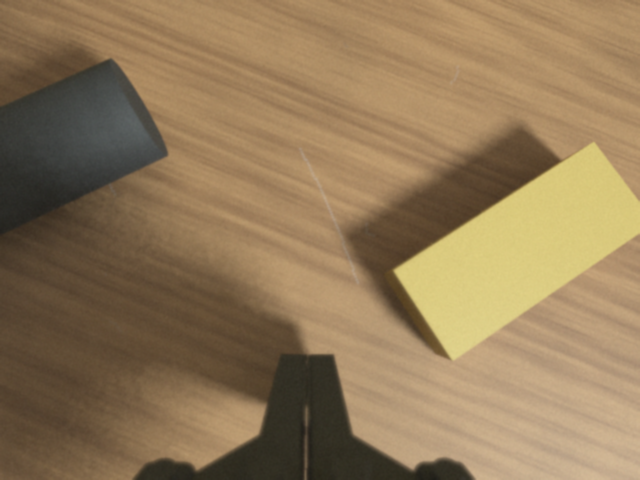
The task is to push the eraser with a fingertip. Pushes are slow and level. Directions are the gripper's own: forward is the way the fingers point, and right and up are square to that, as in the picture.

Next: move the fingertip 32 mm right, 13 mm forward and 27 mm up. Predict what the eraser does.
It slides, and turns clockwise by about 15° (seen from above).
